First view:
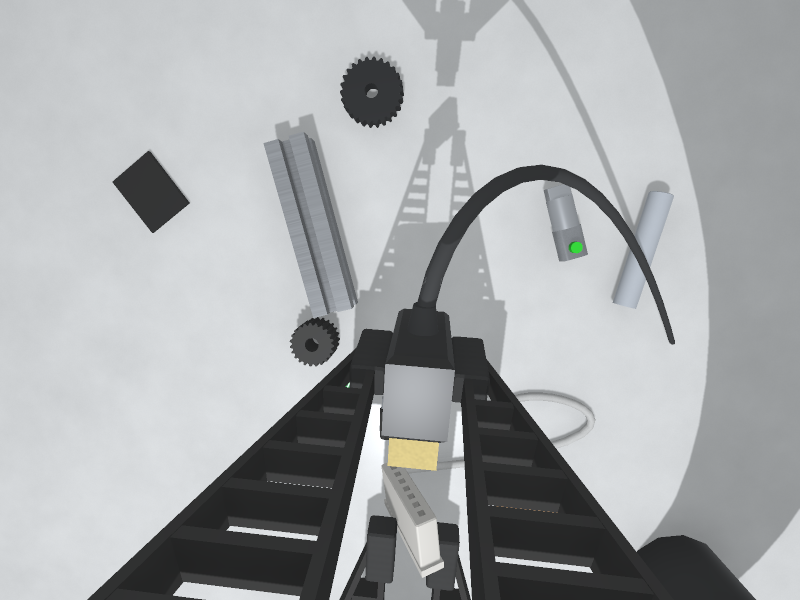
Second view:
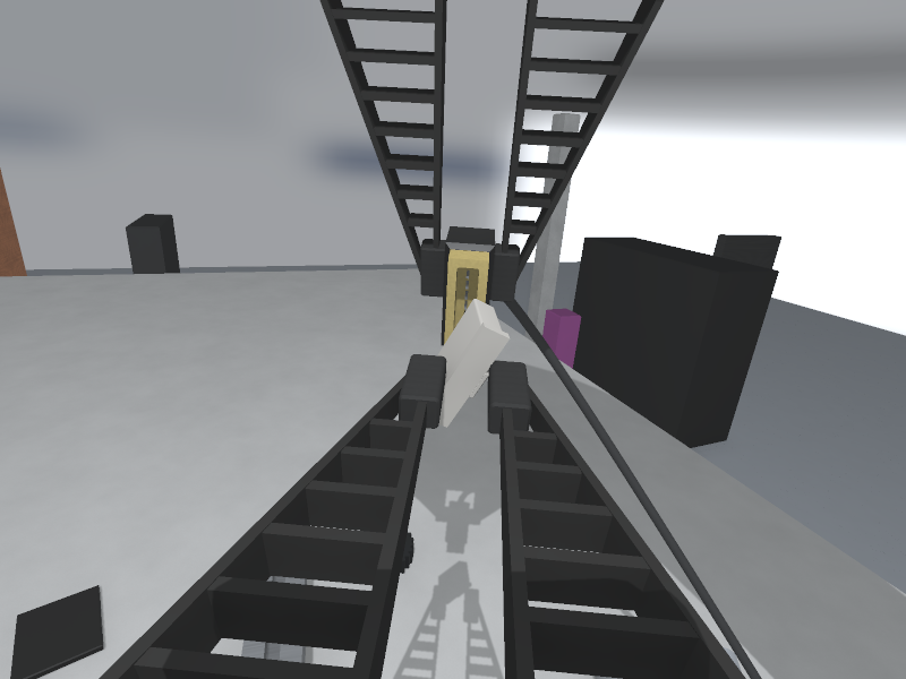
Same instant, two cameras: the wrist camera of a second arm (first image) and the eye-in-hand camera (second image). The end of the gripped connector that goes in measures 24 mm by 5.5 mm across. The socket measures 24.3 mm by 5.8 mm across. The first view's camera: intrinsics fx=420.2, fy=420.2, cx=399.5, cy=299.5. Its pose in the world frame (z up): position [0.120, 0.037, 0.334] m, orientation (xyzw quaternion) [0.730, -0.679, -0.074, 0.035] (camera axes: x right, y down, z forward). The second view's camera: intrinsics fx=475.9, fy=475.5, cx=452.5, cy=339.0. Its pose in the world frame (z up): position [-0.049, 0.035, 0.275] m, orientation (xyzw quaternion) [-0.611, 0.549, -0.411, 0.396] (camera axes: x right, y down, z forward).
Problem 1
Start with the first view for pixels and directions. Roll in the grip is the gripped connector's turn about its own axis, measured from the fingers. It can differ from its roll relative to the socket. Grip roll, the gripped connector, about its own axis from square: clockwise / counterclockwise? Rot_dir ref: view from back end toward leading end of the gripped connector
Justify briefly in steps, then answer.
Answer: Across its leading end, its midline runs from (396, 492) to (416, 484)
Square in the fingers, that would run from (395, 488) to (417, 488)
So it's rolled about 27° clockwise
Answer: clockwise
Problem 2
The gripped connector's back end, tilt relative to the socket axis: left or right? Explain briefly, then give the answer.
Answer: Leading end at (406, 488)
10 mm back along its center line: (410, 518)
If it were straight, that would be at (404, 519)
The difference has a component of 6.0 px right
At about 3.79 px/mm, that's 6.0 / 3.79 = 1.6 mm
Its back end leans asin(1.6 / 10) = 9° that way, so its leading end points left
Answer: right
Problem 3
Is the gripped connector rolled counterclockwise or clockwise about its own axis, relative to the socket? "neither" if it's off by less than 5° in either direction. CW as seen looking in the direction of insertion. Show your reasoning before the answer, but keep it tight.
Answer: Across its leading end, its midline runs from (396, 492) to (416, 484)
Matched to the socket, that would run from (395, 488) to (417, 488)
So it's rolled about 27° clockwise
Answer: clockwise
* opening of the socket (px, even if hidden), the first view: (414, 428)
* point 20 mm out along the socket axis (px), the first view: (409, 495)
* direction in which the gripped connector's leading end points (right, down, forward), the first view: [-0.10, -0.94, -0.31]
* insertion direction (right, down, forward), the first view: [0.06, -0.95, -0.29]
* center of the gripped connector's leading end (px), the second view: (457, 343)
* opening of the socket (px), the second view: (465, 310)
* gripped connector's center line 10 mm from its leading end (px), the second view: (462, 367)
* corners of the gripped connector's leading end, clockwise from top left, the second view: (474, 297), (494, 307), (443, 384), (423, 376)
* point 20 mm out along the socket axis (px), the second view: (461, 347)
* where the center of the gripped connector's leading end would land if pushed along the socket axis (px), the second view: (461, 310)
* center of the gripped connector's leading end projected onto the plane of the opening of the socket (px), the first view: (411, 428)
